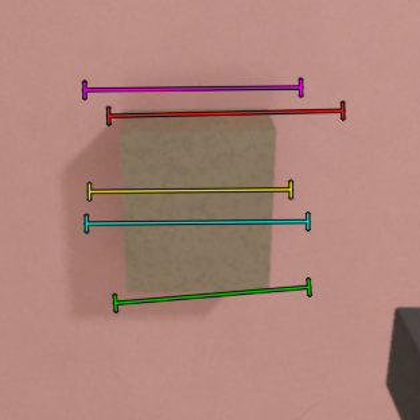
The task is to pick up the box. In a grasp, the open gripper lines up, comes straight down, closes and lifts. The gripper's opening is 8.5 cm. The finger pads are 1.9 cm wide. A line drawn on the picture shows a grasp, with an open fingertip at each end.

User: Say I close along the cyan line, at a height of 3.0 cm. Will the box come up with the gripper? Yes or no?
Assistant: No
